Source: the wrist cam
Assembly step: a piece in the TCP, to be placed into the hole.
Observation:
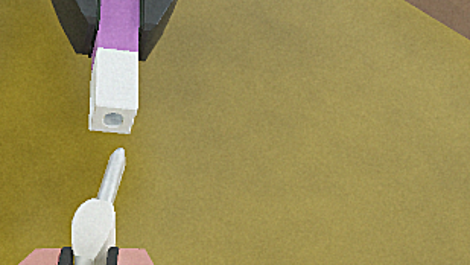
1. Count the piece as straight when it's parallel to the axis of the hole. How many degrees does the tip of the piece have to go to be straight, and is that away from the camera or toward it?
3°, toward the camera
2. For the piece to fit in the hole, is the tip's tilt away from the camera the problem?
Yes
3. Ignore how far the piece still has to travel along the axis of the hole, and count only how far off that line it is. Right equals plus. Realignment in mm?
-2 mm
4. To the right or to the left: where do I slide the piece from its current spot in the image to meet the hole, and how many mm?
To the left, 2 mm
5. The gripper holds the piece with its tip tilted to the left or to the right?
The tip is tilted to the right.
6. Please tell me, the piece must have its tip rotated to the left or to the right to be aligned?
To the left.
